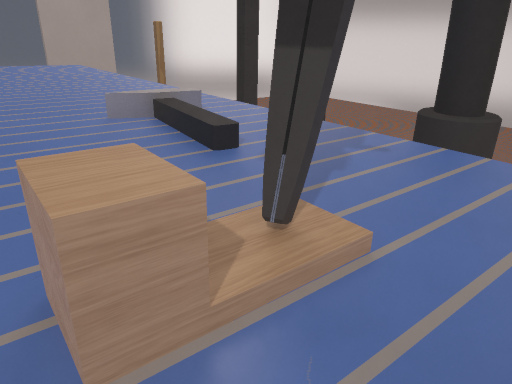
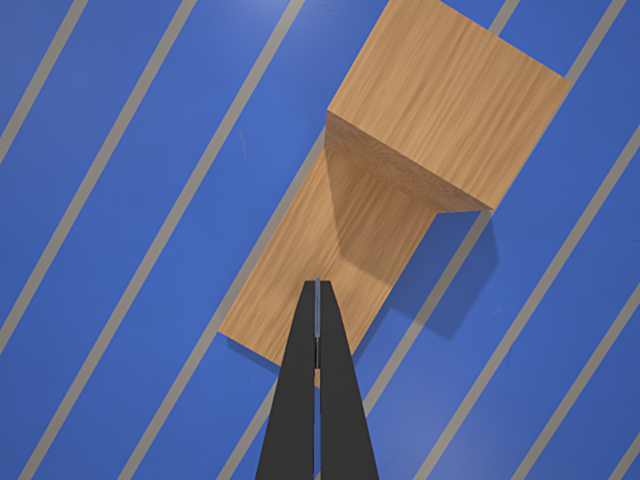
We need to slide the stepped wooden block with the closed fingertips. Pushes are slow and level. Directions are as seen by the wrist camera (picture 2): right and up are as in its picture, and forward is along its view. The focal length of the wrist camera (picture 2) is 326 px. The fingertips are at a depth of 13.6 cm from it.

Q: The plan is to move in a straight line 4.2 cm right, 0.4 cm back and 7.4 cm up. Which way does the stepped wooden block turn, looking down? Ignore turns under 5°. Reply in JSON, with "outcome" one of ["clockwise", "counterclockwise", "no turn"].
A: {"outcome": "no turn"}

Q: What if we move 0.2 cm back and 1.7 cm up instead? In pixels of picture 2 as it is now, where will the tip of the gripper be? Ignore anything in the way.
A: (317, 252)

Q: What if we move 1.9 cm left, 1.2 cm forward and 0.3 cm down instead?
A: (276, 296)

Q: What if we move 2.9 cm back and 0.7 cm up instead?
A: (316, 285)

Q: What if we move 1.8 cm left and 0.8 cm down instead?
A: (275, 313)

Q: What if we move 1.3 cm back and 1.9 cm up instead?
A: (317, 247)

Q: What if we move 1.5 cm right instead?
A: (352, 293)
